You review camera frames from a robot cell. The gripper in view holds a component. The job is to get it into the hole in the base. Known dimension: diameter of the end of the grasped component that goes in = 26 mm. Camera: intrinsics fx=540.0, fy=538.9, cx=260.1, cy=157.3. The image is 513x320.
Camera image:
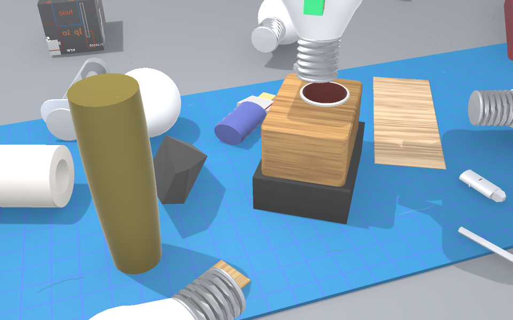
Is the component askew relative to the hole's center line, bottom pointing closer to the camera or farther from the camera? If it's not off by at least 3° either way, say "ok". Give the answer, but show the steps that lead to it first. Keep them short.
Bottom at (316, 76)
30 mm back along its center line: (319, 27)
If it were straight, that would be at (319, 29)
The difference has a component of 2.7 px farther from the camera
At about 0.67 px/mm, that's 2.7 / 0.67 = 4.0 mm
Its back end leans asin(4.0 / 30) = 8° that way, so its bottom points closer to the camera
Answer: Closer
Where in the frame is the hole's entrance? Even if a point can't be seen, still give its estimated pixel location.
(324, 92)
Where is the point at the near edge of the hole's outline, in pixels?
(324, 103)
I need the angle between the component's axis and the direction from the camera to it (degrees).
71°
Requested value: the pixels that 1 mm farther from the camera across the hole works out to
0.8
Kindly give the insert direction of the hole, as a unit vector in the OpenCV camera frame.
[0.01, 0.81, 0.58]
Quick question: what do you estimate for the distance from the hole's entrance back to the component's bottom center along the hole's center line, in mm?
9.6 mm
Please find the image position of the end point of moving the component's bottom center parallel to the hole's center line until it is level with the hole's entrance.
(316, 90)
